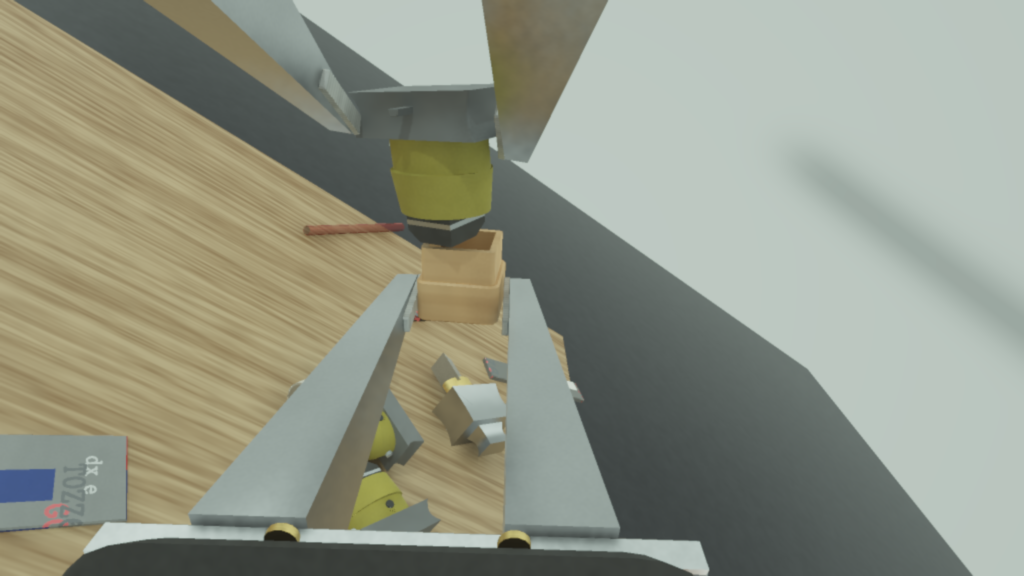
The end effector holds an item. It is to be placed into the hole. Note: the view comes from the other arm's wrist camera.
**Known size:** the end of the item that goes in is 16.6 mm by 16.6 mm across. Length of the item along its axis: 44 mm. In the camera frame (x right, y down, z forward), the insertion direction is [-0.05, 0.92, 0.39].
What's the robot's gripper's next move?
Swing the item's rear end 6° right, pivoting on its leading end. Turn it 29° counterclockwise, as seen from its rear end. Shift the item 5 mm right and 6 mm farther from the camera. Then push it straight in.

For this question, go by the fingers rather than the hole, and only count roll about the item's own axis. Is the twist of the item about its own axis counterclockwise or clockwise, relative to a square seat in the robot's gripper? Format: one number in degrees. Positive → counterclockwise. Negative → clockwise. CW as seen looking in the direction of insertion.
-28

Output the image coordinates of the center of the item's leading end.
(448, 239)

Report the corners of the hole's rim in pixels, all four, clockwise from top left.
(440, 228), (496, 232), (489, 250), (428, 246)

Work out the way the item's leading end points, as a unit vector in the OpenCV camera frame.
[0.06, 0.92, 0.39]

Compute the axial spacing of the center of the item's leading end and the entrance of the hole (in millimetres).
2 mm

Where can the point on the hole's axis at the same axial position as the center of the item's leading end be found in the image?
(464, 233)

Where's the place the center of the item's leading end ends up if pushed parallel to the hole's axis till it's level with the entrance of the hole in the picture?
(448, 245)

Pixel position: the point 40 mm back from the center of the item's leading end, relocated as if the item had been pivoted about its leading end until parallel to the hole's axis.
(449, 103)
